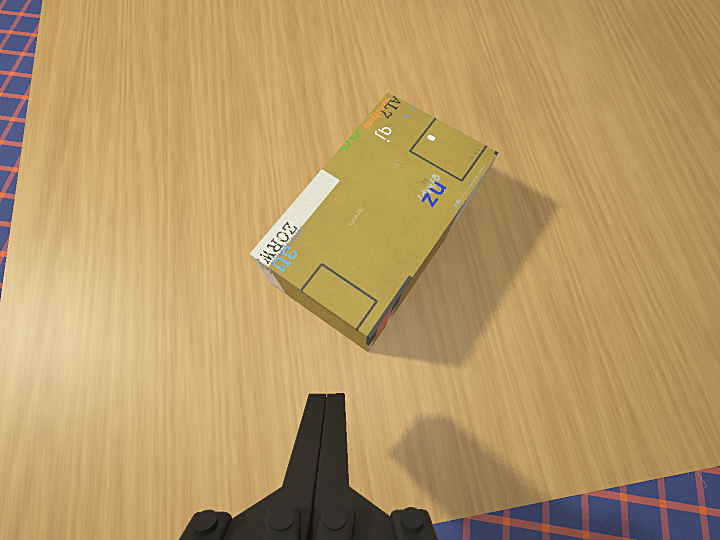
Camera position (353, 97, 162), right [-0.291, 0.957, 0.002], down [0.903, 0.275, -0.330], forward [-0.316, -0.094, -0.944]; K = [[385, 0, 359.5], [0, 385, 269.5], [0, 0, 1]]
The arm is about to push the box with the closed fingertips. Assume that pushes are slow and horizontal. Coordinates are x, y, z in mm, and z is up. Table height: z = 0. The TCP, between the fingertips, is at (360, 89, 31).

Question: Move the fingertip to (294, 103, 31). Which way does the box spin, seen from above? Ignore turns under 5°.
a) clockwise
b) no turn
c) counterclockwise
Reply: c

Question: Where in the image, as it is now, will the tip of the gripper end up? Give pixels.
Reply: (421, 246)

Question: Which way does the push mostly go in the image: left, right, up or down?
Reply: up

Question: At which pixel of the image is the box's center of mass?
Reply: (377, 222)

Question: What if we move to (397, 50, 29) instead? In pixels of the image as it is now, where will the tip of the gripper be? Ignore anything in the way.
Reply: (166, 506)
